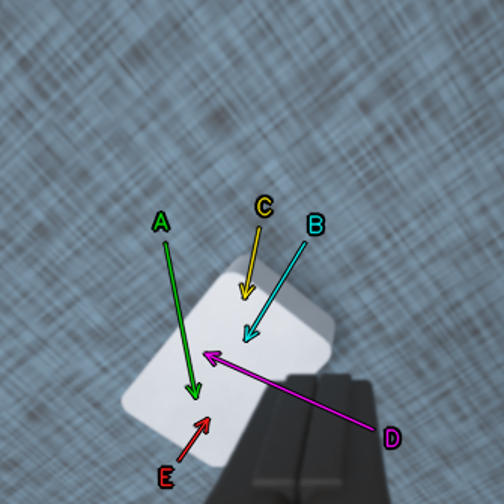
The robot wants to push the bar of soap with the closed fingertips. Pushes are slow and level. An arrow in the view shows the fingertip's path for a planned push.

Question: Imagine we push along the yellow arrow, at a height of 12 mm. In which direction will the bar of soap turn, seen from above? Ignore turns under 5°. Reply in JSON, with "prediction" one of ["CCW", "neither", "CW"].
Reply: {"prediction": "neither"}
